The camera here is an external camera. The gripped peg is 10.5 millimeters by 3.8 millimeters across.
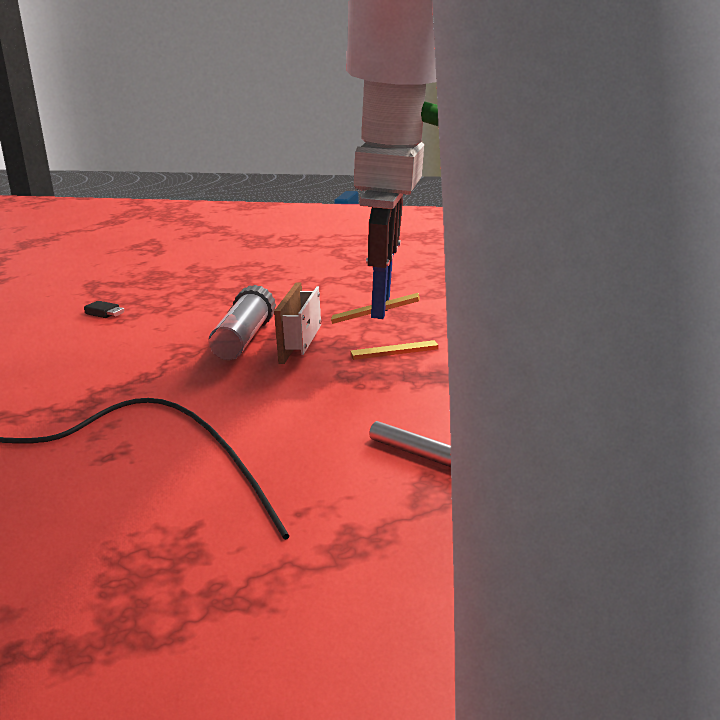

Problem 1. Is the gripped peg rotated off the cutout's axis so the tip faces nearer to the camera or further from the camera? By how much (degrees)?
1 degree further
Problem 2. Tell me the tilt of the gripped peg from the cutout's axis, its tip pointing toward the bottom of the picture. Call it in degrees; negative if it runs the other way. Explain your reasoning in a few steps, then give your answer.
Tip at x=332, y=319
50 mm back along its center line: x=392, y=303
If it were straight, that would be at x=394, y=321
The difference has a component of 17.4 px toward the top of the picture
At about 1.28 px/mm, that's 17.4 / 1.28 = 13.6 mm
Its rear end leans asin(13.6 / 50) = 16° that way, so its tip points toward the bottom of the picture
Answer: 16
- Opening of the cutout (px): x=308, y=323
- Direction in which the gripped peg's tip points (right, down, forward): [-0.95, 0.24, 0.19]
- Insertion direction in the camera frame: [-0.98, -0.03, 0.17]
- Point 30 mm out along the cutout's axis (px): x=344, y=324
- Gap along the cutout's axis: 20.7 mm
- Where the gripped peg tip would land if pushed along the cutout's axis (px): x=306, y=318
